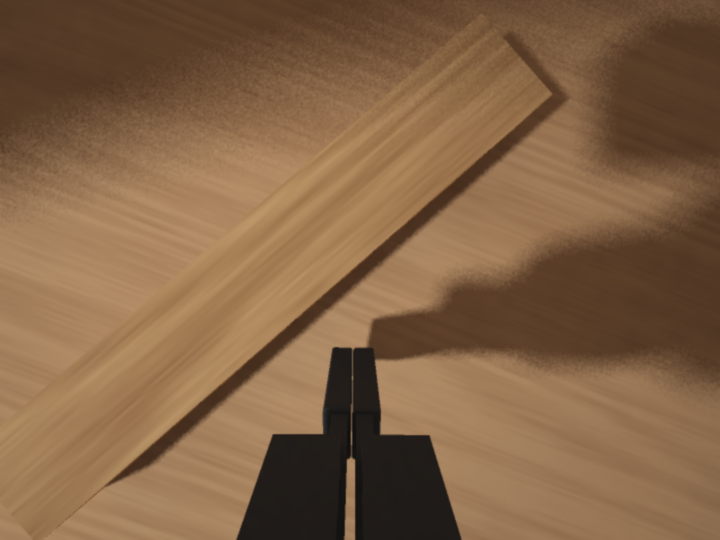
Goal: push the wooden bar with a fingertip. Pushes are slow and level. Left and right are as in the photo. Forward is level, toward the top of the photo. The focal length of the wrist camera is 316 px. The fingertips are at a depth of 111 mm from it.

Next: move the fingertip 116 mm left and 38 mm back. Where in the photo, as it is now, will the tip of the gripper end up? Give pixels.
[12, 479]

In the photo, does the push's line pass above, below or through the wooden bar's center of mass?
Below it

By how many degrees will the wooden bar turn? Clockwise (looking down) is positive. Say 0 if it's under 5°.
11

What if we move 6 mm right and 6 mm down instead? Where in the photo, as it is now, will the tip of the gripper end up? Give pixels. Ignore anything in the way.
[369, 362]
